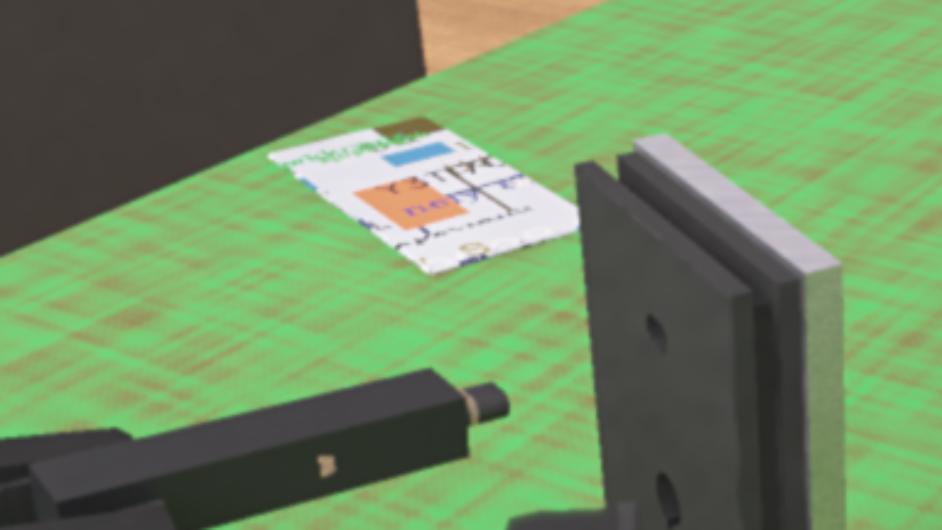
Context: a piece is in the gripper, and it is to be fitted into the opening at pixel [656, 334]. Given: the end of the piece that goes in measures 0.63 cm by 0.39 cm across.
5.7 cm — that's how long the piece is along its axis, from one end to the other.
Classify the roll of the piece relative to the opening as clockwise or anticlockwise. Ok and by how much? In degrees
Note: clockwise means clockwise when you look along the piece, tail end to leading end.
0°
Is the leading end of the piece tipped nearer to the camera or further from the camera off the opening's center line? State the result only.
Further
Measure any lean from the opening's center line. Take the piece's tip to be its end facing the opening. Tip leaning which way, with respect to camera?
Away from the camera.
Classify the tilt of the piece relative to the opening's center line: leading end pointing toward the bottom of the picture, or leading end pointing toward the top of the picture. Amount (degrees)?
0°
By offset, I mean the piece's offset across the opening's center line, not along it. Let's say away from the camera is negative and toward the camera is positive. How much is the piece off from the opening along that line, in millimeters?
+9.6 mm
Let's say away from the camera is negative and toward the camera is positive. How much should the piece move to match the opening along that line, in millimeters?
-9.6 mm
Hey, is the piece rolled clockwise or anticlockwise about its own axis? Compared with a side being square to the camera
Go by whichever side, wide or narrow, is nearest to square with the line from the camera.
Clockwise
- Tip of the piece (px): (499, 399)
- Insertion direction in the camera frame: [0.86, -0.25, 0.44]
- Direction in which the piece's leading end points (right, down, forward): [0.78, -0.24, 0.58]
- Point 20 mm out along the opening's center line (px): (524, 368)
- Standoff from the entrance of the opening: 27.1 mm
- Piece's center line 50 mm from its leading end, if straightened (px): (102, 503)
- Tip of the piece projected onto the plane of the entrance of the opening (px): (685, 350)
